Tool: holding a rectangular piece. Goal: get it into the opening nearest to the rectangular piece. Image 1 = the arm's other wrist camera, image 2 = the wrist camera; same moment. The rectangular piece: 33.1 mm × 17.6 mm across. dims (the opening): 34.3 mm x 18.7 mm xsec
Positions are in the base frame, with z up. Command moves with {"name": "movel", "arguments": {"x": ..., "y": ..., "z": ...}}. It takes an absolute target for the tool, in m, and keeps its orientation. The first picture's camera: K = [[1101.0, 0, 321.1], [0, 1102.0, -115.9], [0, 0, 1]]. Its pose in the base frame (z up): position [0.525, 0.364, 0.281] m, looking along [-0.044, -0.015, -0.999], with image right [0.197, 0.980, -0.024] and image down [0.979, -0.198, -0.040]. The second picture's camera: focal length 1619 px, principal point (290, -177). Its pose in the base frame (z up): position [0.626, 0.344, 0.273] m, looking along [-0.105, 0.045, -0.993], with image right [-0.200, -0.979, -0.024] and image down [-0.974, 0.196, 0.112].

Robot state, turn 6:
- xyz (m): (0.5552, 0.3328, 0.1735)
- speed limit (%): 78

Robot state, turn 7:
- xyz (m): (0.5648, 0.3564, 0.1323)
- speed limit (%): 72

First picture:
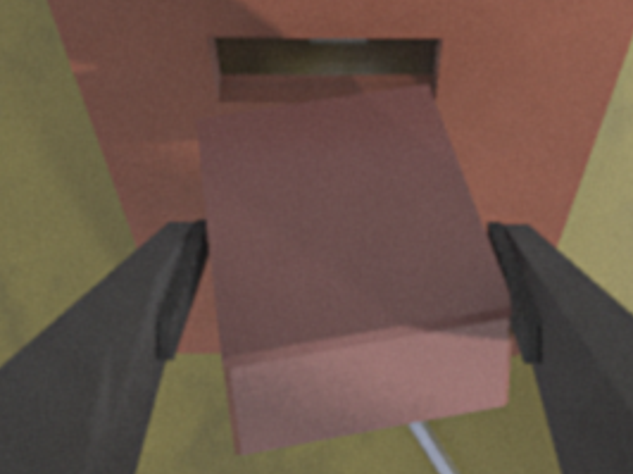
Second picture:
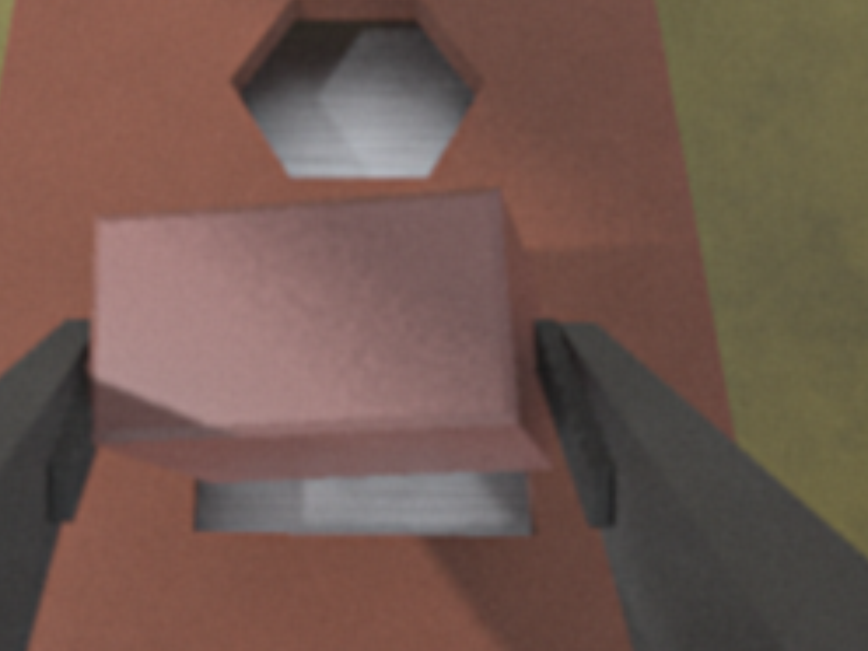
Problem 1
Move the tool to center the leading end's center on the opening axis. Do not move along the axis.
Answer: {"name": "movel", "arguments": {"x": 0.5645, "y": 0.3578, "z": 0.1330}}
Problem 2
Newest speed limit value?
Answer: 72%
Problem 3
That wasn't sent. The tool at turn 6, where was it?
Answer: (0.5552, 0.3328, 0.1735)
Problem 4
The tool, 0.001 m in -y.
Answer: {"name": "movel", "arguments": {"x": 0.5648, "y": 0.3554, "z": 0.1323}}
